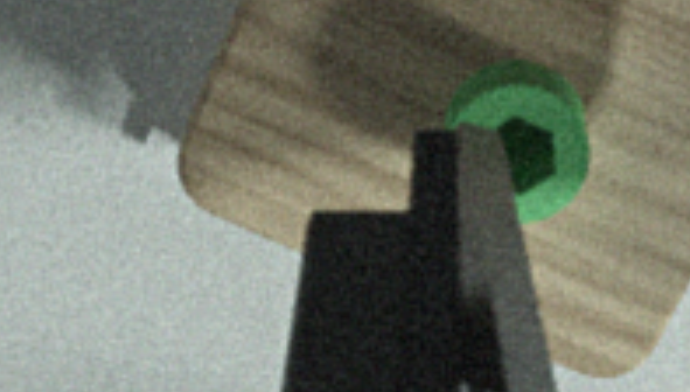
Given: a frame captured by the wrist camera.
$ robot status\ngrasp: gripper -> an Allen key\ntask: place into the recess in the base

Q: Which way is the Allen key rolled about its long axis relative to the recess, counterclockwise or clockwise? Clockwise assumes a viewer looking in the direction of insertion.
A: counterclockwise
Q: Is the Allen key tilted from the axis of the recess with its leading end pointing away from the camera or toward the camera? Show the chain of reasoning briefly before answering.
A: If it were straight, the Allen key would be seen about 18° from end-on
It's seen about 20° from end-on
Its tail end leans 20 - 18 = 2° away from the camera, so its leading end points toward the camera
=> toward
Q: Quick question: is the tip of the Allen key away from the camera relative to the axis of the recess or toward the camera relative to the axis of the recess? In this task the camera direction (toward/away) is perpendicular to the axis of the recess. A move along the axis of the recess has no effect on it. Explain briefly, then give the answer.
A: Leading end at (470, 155), recess at (517, 155)
Gap along the axis ≈ 3.9 mm
Pushed straight in, it lands at (469, 136)
Its miss has a component of 21.8 px toward the camera
Scale that way ≈ 14.9 px/mm
Offset = 21.8 / 14.9 = 1.5 mm
=> toward
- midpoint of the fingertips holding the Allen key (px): (624, 300)
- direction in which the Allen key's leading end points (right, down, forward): [-0.08, -0.40, 0.91]
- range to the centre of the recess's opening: 14.9 cm
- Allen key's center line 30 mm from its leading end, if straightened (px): (474, 340)
